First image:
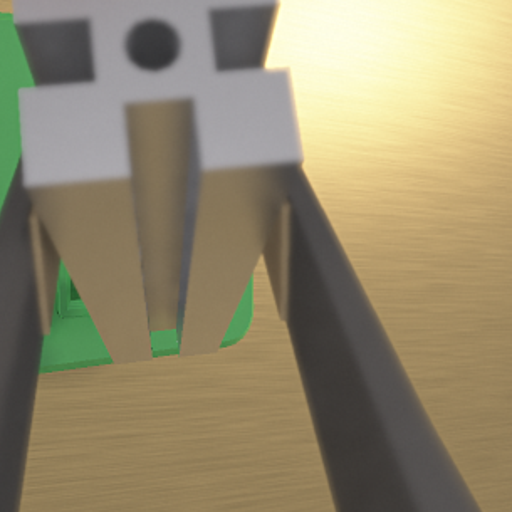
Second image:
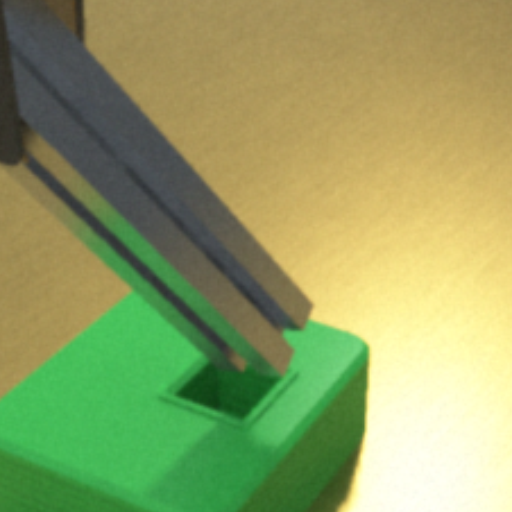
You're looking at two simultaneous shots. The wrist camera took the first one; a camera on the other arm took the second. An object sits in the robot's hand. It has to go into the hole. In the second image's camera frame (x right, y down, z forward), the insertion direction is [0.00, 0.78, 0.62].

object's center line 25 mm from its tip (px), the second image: x=210, y=280
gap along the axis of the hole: 17 mm
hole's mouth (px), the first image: x=117, y=249
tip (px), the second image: x=266, y=337
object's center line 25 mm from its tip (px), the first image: x=160, y=285
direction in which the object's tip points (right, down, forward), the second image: [0.48, 0.48, 0.73]
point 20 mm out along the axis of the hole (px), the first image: x=164, y=254
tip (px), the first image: x=160, y=308
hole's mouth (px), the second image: x=228, y=380
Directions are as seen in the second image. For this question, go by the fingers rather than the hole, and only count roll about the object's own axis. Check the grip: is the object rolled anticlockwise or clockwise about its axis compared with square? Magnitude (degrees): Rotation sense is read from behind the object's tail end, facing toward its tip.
3° anticlockwise
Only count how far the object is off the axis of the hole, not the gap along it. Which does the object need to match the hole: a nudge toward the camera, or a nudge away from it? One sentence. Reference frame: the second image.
It needs a nudge away from the camera.
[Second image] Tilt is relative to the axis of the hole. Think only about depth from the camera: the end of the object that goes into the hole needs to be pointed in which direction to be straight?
Toward the camera
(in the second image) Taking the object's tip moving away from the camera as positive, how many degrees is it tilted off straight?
16°
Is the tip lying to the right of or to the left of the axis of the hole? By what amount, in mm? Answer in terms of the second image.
10 mm right
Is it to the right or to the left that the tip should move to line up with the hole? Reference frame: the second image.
left
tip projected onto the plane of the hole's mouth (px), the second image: x=267, y=392
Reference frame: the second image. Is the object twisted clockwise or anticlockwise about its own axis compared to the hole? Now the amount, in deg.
0°
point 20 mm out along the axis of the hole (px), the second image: x=225, y=315
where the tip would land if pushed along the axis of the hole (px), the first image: x=121, y=300
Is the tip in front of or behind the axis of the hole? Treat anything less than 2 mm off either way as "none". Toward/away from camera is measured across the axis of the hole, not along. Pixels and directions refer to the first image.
behind
